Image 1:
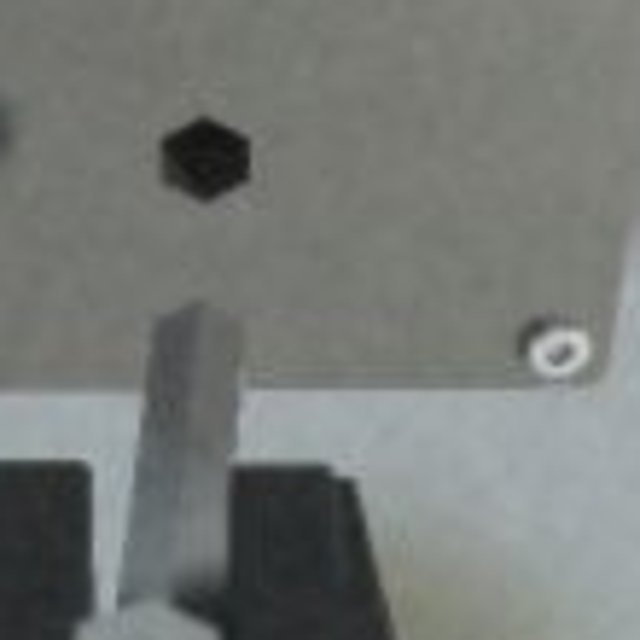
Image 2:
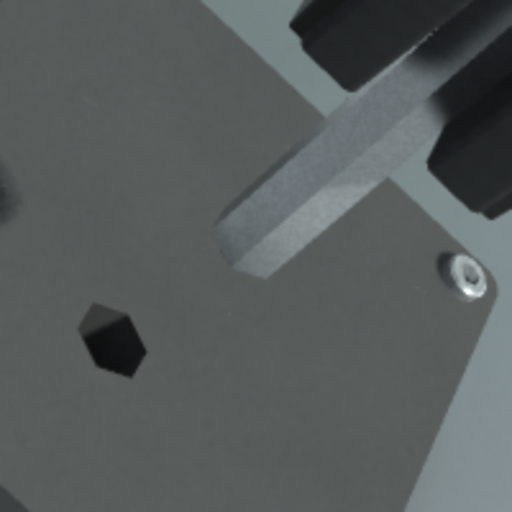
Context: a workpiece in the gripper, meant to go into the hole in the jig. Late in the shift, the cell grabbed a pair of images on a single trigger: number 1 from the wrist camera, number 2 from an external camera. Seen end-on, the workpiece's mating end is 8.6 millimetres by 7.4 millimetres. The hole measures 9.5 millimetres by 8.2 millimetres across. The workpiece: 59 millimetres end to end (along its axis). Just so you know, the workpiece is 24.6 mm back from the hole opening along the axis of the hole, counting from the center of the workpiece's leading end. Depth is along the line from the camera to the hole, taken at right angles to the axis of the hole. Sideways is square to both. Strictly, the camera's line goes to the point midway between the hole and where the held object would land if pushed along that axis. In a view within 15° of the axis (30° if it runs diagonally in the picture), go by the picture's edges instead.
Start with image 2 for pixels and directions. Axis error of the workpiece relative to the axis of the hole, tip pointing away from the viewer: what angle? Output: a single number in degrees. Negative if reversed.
1
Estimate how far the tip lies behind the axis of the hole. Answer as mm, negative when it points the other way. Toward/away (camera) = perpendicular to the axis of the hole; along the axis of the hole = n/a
-2.5
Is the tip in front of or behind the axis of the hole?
in front
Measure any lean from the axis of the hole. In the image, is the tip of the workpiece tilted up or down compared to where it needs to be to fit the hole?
down
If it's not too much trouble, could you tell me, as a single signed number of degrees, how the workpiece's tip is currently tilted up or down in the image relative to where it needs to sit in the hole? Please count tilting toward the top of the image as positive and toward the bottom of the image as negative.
-4°
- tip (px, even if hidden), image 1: (199, 339)
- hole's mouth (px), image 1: (204, 160)
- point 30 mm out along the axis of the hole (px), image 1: (210, 356)
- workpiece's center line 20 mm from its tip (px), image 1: (183, 499)
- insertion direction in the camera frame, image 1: [0.02, -0.58, 0.82]
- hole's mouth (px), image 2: (112, 340)
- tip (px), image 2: (242, 245)
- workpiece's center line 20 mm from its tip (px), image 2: (363, 140)
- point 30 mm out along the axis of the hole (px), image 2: (289, 212)
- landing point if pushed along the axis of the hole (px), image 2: (99, 349)
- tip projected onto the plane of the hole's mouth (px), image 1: (196, 182)
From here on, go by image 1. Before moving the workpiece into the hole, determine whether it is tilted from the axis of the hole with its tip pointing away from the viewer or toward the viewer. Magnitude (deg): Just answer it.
0°
